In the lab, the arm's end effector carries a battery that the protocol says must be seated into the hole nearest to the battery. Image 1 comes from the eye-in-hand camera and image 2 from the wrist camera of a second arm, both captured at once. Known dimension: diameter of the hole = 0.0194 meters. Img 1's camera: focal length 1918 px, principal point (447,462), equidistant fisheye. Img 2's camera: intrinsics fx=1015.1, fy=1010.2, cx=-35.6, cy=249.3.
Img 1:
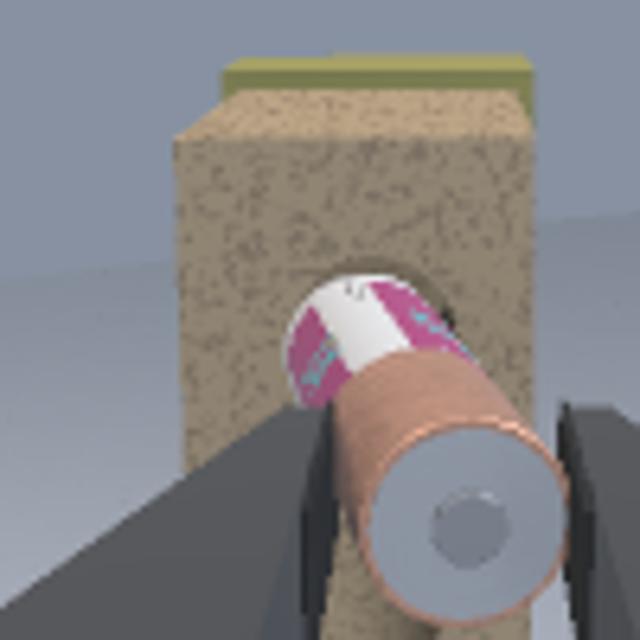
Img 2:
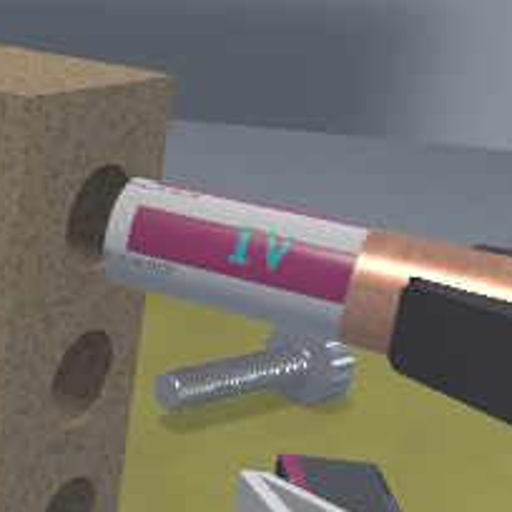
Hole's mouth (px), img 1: (373,337)
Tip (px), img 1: (363,351)
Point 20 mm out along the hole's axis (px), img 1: (367,376)
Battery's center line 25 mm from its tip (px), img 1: (395,405)
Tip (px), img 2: (125,229)
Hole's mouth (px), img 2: (100,218)
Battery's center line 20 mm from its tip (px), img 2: (239,257)
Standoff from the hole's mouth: 5.9 mm
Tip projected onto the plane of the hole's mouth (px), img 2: (96,221)
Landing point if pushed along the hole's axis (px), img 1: (365,340)
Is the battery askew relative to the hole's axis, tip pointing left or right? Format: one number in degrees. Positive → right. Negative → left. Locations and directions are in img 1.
-10
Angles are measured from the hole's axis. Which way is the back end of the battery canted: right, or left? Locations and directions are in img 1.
It's canted right.
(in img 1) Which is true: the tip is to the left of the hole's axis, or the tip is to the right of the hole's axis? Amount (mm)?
1.0 mm left
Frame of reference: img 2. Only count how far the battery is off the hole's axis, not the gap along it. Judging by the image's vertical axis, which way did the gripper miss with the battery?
Down
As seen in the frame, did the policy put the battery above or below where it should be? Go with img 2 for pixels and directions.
Below
